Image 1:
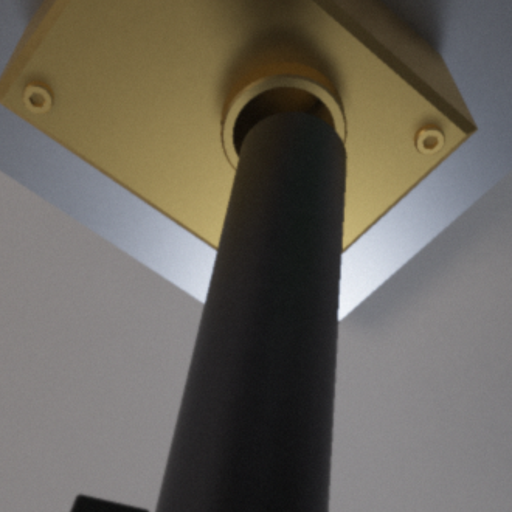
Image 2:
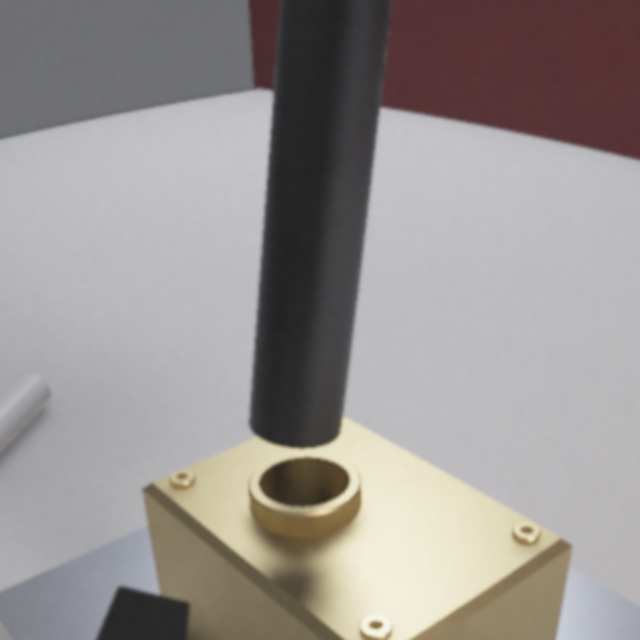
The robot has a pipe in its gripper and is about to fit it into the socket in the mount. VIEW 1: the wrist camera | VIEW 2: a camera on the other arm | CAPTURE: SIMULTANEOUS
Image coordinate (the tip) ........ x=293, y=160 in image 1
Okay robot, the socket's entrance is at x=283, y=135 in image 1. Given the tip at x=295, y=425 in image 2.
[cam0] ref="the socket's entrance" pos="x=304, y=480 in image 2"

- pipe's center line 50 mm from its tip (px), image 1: x=253, y=436
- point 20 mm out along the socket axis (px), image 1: x=291, y=205
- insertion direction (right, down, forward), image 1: [0.01, -0.62, 0.78]
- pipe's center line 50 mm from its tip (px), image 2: x=326, y=98
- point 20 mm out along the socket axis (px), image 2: x=299, y=370
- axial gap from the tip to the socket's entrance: 11.4 mm
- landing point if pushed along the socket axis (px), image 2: x=298, y=486
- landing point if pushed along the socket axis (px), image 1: x=288, y=123

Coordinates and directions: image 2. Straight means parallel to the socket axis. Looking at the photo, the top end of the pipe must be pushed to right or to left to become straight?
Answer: left

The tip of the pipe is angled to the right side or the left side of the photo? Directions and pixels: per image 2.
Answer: It is angled to the left side.

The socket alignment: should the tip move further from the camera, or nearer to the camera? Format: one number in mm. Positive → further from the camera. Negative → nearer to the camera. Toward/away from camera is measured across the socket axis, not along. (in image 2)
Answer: 1.7

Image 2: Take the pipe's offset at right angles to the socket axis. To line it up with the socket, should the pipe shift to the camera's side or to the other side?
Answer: the other side

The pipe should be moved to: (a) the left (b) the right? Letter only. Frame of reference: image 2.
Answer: b

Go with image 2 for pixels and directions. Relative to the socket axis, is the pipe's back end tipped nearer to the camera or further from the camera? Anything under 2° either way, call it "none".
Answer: none

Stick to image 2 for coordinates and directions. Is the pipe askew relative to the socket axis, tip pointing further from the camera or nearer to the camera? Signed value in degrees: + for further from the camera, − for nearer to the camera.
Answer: -1

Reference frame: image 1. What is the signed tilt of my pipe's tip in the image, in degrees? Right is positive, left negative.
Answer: 8°
